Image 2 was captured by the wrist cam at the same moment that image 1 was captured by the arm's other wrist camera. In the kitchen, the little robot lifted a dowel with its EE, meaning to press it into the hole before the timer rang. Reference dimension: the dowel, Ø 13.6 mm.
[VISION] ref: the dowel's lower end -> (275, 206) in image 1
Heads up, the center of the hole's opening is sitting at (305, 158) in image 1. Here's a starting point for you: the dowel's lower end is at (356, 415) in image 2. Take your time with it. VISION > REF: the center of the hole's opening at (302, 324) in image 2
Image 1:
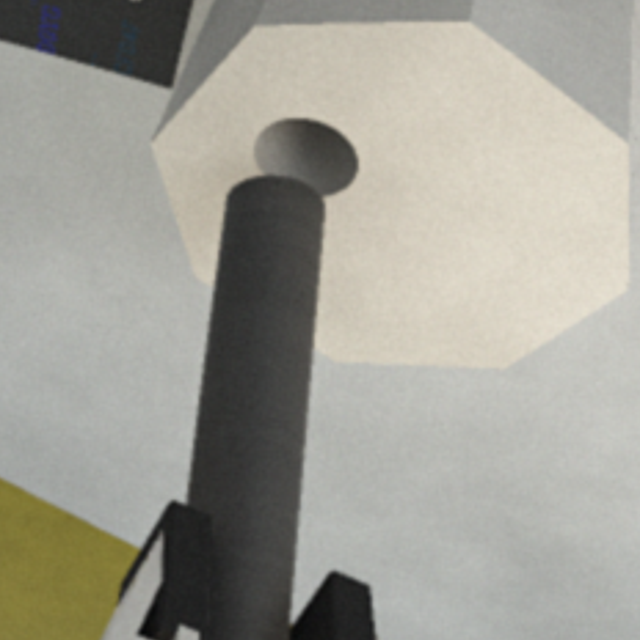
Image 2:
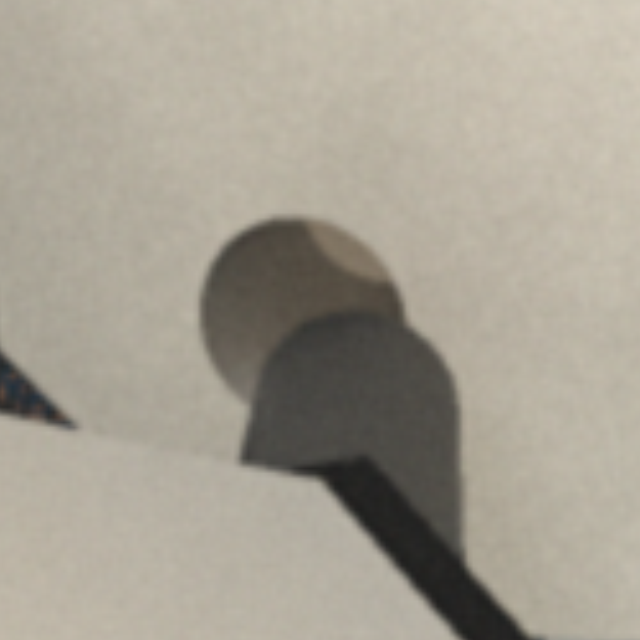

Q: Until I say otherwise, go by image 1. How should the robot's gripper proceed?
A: Swing the dowel's rear end 8.6 deg left and 7.3 deg closer to the camera, pivoting on its tip. Shift the dowel 2.0 mm right and 5.7 mm closer to the camera. Then slide it straight in.
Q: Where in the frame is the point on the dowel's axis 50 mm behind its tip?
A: (238, 546)
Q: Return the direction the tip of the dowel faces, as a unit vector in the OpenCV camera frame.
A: [0.07, -0.91, 0.40]
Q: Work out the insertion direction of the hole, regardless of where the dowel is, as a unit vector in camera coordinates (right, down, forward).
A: [0.19, -0.82, 0.54]
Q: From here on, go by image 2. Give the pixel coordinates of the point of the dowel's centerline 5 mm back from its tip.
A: (353, 440)
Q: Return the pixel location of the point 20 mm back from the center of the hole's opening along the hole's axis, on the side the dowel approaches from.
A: (226, 449)
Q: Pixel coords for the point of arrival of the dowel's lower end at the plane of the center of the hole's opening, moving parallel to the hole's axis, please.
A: (370, 387)
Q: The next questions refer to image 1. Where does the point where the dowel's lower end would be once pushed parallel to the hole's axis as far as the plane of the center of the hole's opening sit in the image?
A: (282, 183)
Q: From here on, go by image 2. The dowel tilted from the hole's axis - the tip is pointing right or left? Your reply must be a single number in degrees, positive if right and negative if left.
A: -10.7
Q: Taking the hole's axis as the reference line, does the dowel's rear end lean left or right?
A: right
